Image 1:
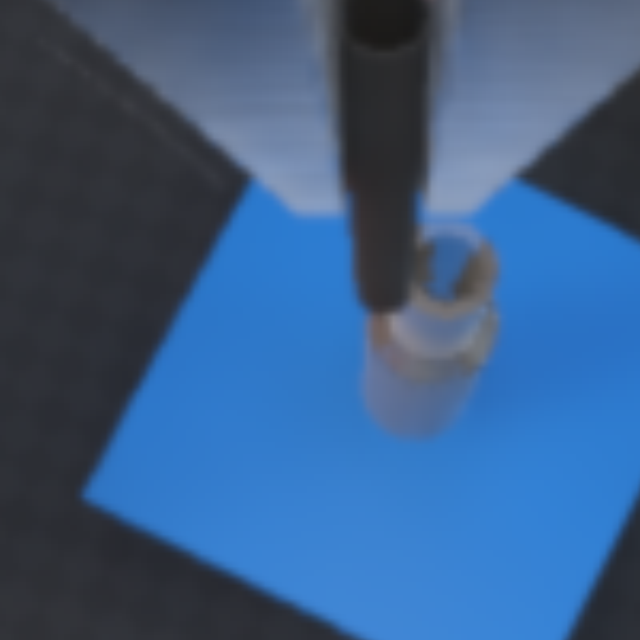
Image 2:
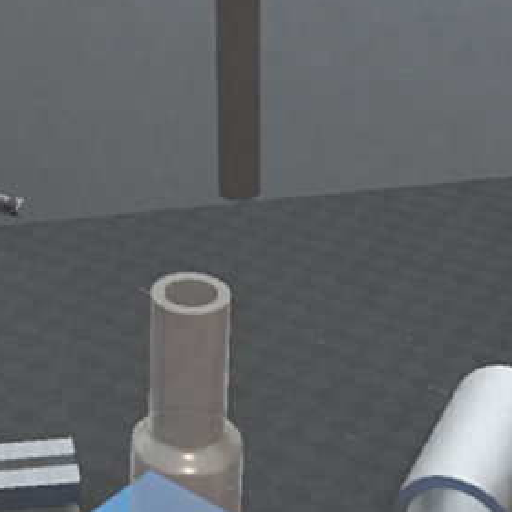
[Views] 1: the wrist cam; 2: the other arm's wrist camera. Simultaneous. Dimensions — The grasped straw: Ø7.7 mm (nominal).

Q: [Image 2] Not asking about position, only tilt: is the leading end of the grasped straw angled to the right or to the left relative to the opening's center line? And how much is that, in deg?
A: right, 2 degrees
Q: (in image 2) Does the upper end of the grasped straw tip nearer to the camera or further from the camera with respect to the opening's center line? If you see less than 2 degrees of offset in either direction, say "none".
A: none
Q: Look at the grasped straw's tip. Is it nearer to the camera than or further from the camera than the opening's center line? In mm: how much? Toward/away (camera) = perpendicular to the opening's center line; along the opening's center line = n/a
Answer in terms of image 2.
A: nearer, 11.7 mm
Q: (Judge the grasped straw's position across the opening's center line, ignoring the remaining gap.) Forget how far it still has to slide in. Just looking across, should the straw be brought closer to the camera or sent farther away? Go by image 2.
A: farther away
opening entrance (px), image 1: (446, 268)
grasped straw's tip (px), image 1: (383, 287)
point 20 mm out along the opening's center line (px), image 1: (456, 230)
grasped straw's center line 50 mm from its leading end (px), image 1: (383, 141)
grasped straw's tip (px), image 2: (238, 192)
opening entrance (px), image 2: (190, 292)
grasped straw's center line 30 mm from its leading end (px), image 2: (237, 37)
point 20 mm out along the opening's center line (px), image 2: (192, 201)
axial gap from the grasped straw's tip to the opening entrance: 28.2 mm
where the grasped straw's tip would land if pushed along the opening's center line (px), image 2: (233, 326)
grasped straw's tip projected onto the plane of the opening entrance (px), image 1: (379, 334)
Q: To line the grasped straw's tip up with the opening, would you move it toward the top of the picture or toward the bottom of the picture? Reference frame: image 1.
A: up
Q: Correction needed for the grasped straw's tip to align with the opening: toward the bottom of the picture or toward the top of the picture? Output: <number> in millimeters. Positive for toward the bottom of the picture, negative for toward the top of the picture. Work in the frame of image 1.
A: -10.3
